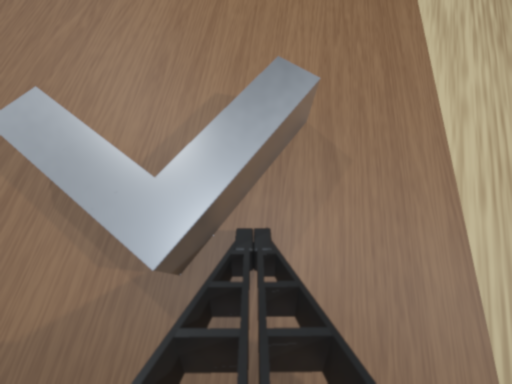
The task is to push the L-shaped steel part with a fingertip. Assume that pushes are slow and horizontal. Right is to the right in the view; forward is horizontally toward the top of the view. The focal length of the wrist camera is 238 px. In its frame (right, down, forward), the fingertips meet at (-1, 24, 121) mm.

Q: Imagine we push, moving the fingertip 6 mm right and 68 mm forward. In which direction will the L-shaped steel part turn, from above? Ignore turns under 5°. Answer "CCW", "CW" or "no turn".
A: CCW

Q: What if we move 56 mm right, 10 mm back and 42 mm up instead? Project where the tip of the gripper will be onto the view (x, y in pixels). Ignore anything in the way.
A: (422, 243)

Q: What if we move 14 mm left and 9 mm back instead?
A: (225, 257)
